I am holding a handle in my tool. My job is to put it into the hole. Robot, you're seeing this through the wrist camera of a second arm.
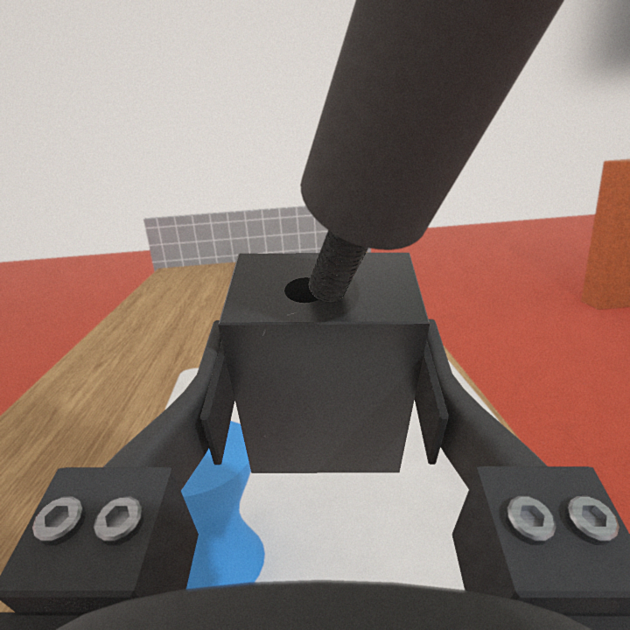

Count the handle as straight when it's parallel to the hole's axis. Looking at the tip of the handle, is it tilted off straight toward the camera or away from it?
Away
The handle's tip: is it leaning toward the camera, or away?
away
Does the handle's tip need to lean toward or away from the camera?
It needs to lean toward the camera.
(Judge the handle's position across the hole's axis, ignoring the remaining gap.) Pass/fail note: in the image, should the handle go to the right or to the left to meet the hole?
To the left
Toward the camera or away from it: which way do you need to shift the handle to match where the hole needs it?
Away
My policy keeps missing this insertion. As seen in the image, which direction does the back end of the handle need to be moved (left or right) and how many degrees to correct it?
Left, 15.4 degrees
